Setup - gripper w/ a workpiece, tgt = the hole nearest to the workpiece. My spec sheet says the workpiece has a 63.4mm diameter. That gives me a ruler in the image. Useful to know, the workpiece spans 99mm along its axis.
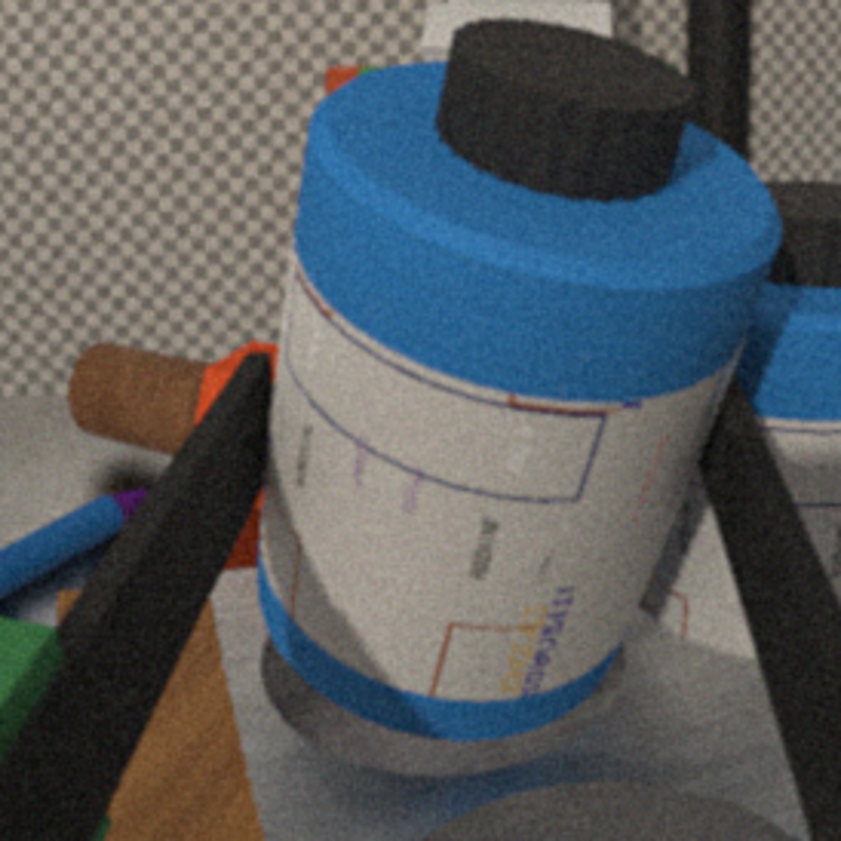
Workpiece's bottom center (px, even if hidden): (439, 599)
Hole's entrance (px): (442, 651)
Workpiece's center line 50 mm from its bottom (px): (496, 373)
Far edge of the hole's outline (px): (437, 557)
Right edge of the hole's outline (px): (622, 640)
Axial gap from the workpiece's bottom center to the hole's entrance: 12 mm
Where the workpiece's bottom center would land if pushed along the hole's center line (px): (442, 651)
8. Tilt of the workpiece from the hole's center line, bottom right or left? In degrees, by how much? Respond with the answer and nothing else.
Left, 11°
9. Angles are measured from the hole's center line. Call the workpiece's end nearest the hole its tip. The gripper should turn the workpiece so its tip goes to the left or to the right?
So the tip goes to the right.
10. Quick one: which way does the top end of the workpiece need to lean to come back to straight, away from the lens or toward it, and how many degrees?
Away from the lens, 14°
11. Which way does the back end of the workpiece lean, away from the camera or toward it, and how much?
Toward the camera, 14 degrees.
